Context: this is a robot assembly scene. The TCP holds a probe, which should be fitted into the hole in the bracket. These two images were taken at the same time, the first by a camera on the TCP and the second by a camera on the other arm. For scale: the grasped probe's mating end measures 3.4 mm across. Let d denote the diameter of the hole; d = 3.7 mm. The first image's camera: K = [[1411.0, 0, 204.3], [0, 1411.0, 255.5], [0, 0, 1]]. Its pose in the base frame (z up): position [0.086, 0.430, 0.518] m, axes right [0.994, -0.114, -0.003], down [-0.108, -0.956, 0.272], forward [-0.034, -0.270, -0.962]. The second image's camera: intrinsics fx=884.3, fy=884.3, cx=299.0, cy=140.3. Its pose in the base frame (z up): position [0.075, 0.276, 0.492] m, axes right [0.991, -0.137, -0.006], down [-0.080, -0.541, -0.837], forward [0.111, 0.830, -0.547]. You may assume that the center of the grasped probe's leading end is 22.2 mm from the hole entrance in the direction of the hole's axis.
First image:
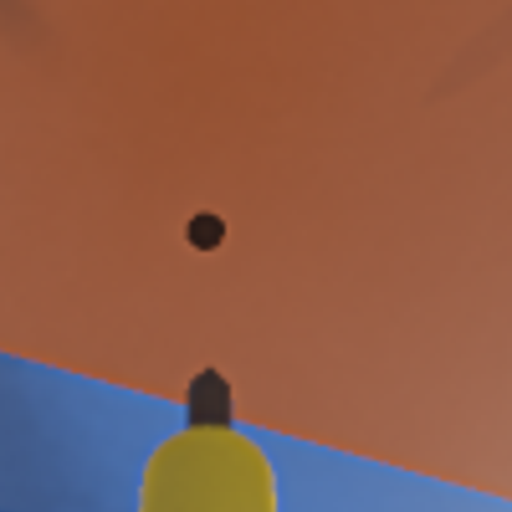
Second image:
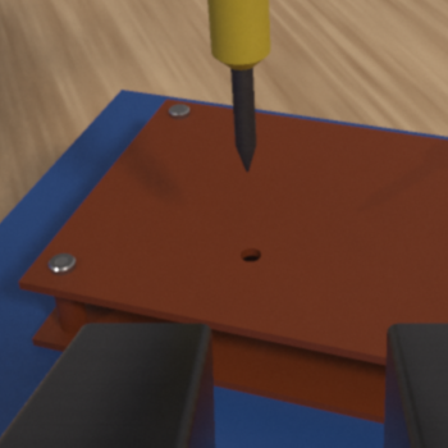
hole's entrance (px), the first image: (205, 231)
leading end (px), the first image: (209, 369)
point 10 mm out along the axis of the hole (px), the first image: (205, 260)
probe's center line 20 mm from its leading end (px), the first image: (208, 476)
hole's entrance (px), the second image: (250, 255)
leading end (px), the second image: (247, 171)
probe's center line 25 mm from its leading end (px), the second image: (239, 28)
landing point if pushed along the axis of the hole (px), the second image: (252, 276)
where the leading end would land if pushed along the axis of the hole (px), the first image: (209, 288)
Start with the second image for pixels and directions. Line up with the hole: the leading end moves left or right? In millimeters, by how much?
left, 0.1 mm
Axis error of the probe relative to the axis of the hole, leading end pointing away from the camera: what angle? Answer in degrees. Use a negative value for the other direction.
0
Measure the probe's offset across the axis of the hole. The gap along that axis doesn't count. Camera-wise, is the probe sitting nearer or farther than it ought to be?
nearer
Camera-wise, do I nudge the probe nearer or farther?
farther
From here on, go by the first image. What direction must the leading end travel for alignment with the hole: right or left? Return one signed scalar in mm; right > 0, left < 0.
-0.4
